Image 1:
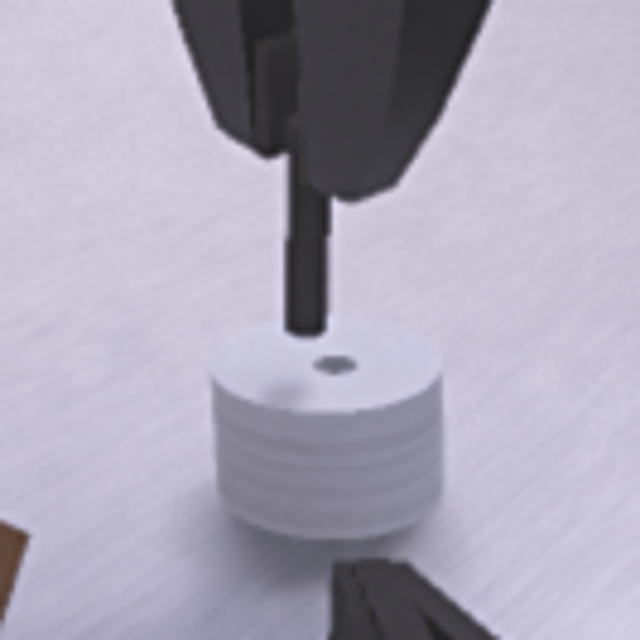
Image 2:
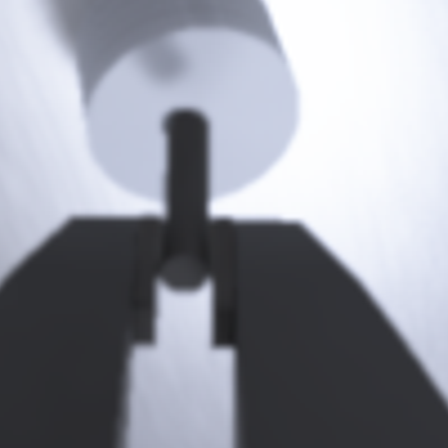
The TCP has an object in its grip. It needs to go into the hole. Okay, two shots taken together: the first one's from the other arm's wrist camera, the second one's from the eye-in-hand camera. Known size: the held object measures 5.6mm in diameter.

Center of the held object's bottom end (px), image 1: (305, 327)
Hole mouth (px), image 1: (335, 364)
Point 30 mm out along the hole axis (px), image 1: (327, 146)
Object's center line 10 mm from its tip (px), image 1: (307, 260)
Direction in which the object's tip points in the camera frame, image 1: [0.06, 0.89, 0.45]
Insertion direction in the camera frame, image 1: [0.09, 0.96, 0.28]
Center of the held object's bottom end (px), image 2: (188, 125)
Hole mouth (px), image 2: (181, 123)
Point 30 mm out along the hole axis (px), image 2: (219, 277)
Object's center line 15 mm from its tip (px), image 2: (186, 195)
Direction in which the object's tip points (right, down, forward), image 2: [0.06, -0.50, 0.86]
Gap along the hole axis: 6.8 mm
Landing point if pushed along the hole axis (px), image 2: (180, 95)
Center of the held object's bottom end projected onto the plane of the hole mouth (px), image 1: (307, 375)

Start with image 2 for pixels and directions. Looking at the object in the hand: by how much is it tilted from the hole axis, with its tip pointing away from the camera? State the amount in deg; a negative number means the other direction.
6

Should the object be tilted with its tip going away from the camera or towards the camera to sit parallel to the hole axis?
Towards

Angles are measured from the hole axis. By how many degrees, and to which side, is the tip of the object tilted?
9° to the right

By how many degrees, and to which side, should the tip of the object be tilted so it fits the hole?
9° to the left

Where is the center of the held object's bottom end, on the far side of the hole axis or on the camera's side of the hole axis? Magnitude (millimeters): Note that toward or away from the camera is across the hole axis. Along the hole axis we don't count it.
4.8 mm to the camera's side

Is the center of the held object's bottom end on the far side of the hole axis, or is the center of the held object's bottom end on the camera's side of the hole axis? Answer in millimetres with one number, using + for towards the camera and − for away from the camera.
4.8

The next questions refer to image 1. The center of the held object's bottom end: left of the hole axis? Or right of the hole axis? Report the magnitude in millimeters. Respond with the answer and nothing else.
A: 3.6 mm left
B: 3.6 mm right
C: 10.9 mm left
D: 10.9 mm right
A
